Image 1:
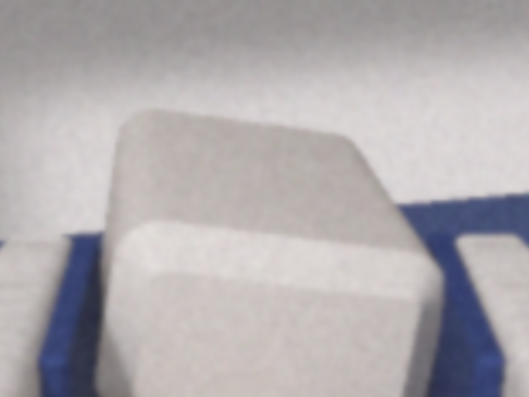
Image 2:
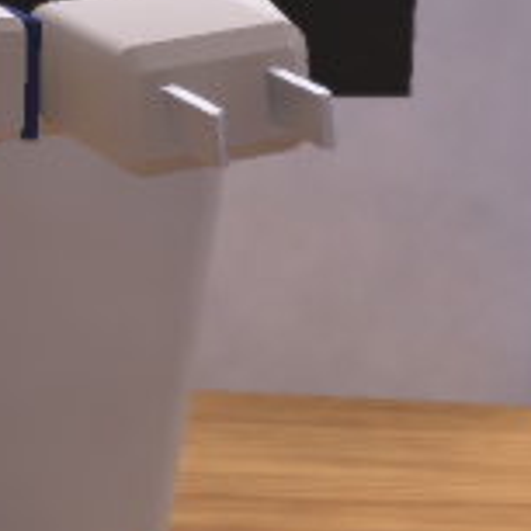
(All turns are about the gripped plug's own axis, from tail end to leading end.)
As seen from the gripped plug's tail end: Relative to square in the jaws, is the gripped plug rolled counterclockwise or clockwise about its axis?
clockwise
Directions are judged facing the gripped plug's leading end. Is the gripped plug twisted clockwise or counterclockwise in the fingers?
counterclockwise
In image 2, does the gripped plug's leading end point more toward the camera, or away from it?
toward
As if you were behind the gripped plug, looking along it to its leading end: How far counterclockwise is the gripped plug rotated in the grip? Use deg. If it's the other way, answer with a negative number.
-9.4
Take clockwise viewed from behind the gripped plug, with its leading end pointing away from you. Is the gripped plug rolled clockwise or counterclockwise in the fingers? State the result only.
clockwise
